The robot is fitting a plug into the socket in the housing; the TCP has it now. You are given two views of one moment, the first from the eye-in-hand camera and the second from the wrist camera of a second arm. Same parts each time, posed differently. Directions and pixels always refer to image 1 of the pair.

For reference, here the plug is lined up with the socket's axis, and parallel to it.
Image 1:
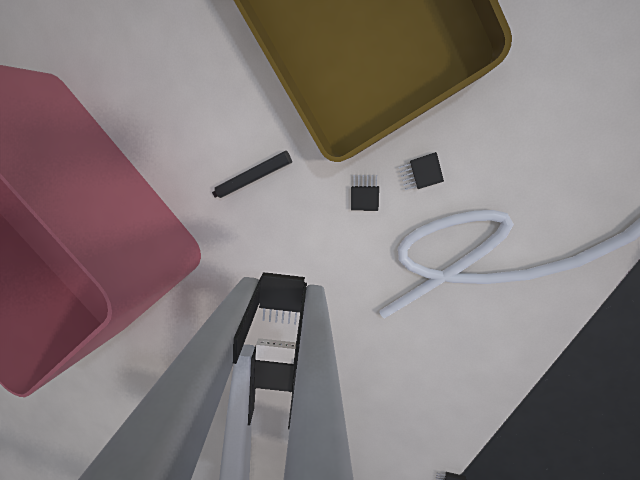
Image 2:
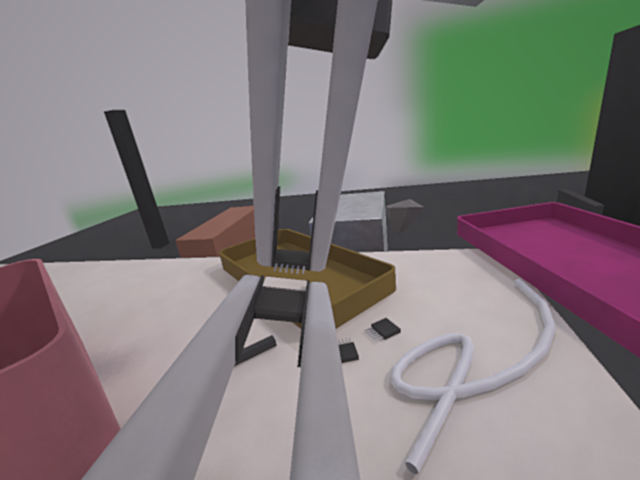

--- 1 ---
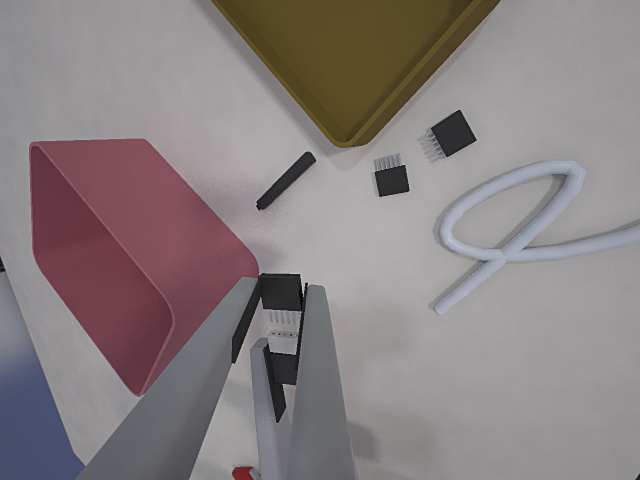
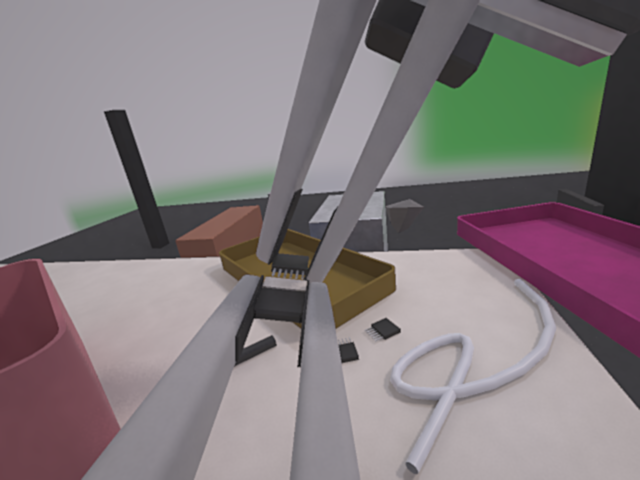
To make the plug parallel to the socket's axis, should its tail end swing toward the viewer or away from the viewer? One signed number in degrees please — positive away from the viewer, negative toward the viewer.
0
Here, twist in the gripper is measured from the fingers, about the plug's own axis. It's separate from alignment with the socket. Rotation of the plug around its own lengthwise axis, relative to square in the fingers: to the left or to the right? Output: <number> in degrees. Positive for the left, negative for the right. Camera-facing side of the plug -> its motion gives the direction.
+17
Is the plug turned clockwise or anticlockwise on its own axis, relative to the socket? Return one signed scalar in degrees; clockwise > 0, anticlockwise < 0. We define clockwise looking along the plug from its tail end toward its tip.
0
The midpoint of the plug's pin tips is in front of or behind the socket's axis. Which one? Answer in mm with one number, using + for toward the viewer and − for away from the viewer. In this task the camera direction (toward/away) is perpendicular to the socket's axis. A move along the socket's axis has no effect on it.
0.0
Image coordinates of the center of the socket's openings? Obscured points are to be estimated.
(287, 334)
